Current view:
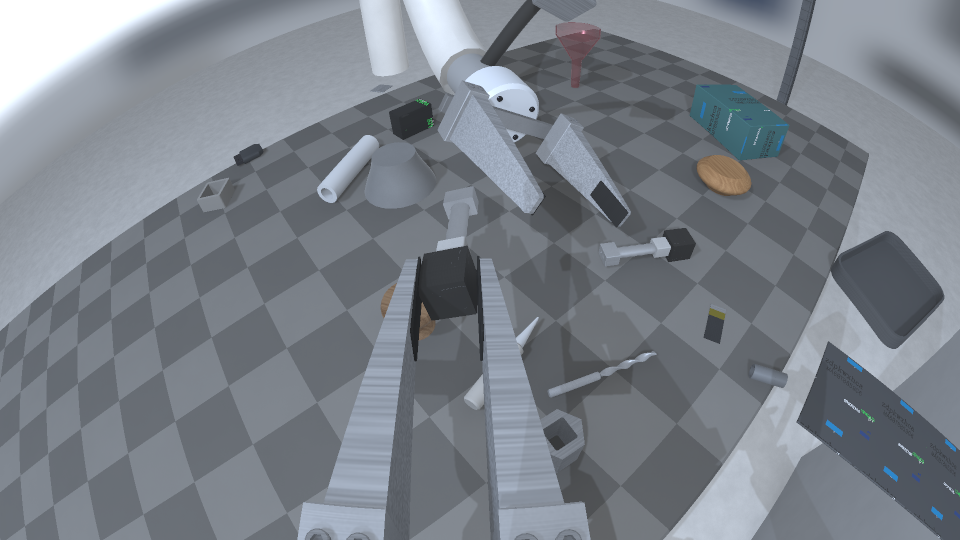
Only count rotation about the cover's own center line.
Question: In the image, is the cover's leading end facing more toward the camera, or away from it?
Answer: Away
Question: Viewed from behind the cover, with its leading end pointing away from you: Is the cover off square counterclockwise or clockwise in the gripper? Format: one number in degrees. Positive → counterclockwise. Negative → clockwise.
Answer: 16
